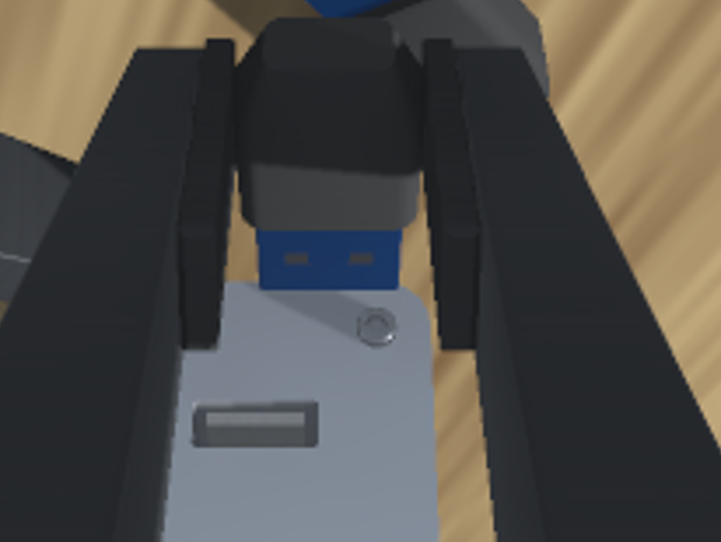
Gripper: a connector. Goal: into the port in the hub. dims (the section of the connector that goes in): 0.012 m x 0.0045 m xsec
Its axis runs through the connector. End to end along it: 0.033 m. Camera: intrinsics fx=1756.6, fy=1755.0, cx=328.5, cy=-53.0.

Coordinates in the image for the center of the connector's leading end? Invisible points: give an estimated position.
[328, 268]
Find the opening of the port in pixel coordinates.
[255, 423]
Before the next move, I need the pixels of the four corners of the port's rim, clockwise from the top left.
[193, 401], [318, 401], [318, 447], [190, 447]
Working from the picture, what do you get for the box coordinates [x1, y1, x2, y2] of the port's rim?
[190, 401, 318, 447]
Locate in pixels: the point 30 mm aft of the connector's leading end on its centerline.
[329, 64]
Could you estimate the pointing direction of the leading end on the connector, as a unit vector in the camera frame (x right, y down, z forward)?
[0.00, 0.64, 0.77]
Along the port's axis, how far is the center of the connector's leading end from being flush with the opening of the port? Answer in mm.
26.4 mm
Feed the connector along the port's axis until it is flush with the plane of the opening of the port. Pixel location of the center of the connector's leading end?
[328, 402]
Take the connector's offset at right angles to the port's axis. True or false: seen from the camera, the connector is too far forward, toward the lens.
False
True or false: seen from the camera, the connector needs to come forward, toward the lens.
True
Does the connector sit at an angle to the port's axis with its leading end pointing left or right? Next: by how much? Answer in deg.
0 degrees
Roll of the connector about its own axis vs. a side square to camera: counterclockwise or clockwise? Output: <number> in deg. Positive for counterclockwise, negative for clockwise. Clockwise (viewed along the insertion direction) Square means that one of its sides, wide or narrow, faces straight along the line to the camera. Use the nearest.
0
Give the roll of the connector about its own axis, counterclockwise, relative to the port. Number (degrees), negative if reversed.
0
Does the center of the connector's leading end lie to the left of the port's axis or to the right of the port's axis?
right
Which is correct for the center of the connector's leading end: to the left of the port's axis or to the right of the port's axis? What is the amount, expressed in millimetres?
right, 7.3 mm
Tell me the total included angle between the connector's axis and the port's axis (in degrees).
0 degrees
